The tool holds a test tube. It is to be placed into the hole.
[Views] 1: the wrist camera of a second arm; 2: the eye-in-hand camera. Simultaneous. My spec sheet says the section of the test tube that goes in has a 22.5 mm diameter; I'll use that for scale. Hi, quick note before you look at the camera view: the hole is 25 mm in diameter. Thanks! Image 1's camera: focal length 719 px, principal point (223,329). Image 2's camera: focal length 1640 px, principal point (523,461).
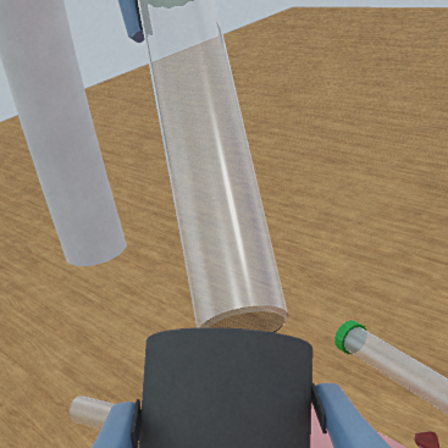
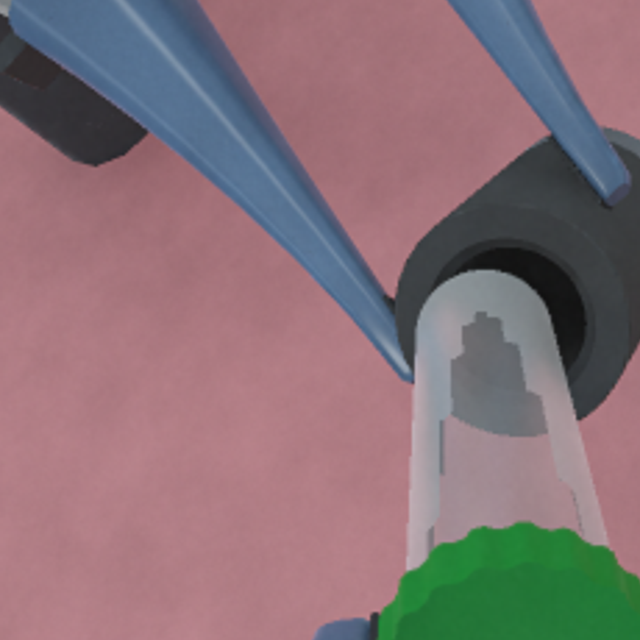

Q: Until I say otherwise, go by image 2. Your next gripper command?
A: Tilt the test tube's back end 16.3° to the left and 2.3° toward the bottom of the picture, pivoting on its tip. Shift the test tube 3.6 mm to the right and 1.2 mm toward the top of the picture. Then slide it straight in.
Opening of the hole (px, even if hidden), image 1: (229,344)
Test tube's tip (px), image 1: (244,329)
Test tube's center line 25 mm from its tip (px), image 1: (225,239)
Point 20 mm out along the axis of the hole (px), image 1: (233,265)
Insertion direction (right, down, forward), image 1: [-0.05, 0.98, -0.20]
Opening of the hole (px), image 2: (510,323)
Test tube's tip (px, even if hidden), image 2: (484,335)
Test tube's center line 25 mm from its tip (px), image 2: (488,379)
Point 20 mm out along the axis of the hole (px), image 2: (479,360)
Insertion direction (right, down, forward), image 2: [0.23, -0.36, 0.90]
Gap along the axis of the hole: 3.6 mm
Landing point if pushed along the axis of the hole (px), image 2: (489,328)
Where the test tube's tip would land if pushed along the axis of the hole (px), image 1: (243,343)
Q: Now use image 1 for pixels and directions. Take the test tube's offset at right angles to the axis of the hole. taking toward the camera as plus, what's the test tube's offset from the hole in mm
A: +1.7 mm
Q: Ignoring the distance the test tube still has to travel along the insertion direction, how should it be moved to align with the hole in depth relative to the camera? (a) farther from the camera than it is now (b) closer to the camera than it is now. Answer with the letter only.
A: a
